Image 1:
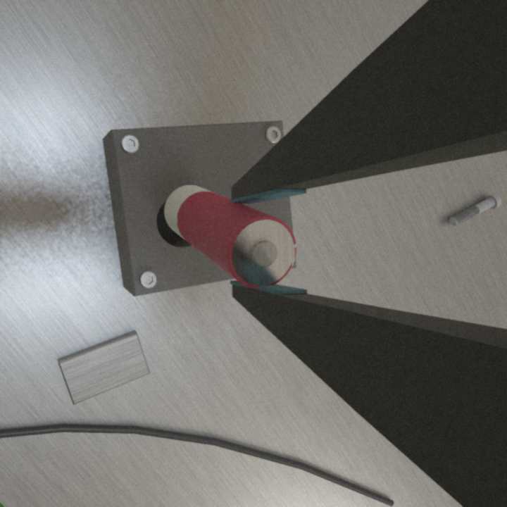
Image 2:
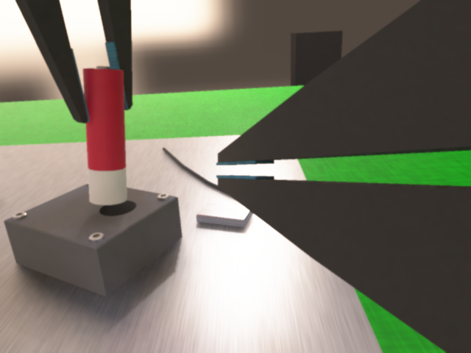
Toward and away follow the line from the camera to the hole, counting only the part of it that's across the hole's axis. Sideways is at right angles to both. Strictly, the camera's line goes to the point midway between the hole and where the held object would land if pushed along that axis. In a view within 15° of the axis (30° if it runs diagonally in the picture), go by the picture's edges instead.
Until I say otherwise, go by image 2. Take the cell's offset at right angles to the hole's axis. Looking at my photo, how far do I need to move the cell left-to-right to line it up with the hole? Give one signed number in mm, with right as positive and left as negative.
+3.9 mm
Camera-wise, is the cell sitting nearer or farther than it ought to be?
nearer
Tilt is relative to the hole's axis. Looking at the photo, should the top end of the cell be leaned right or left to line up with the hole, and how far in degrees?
Left, 7.3°
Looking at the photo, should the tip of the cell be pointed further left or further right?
It should be pointed further right.
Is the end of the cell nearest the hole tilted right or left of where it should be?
left
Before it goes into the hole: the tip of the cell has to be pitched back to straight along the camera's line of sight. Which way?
Away from the lens
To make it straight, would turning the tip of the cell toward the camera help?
No
